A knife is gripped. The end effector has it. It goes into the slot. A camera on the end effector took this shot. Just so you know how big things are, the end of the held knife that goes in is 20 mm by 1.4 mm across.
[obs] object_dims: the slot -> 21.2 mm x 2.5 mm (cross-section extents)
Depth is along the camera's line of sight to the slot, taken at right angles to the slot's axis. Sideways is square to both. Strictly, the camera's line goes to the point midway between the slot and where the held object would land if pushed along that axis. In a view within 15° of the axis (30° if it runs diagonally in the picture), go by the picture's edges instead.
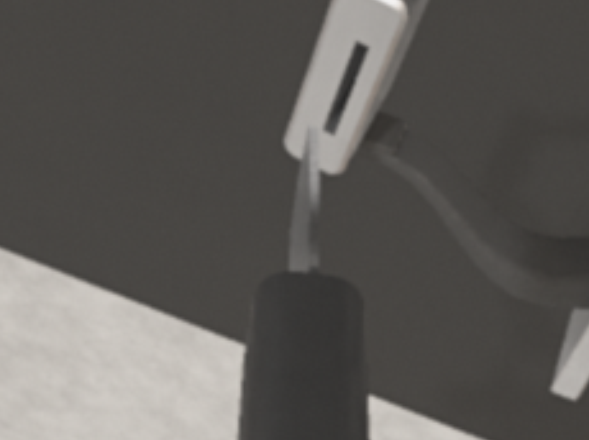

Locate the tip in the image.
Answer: (304, 156)

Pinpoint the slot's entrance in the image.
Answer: (344, 90)

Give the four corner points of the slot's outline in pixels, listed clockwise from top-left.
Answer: (356, 40), (369, 47), (334, 136), (322, 129)

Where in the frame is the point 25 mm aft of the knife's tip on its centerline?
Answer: (303, 248)

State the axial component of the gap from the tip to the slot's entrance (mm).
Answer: 18

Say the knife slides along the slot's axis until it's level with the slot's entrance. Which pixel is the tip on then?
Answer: (344, 90)

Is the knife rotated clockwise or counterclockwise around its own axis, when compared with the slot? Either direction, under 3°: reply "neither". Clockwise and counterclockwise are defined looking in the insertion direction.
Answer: Counterclockwise

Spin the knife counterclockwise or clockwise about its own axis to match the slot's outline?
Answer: Clockwise

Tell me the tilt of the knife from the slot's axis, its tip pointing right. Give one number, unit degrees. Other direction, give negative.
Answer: -16

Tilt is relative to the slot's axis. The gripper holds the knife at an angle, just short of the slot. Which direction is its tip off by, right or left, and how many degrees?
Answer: Left, 16 degrees

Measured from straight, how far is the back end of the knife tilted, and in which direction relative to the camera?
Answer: 17°, toward the camera

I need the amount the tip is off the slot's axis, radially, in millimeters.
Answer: 0
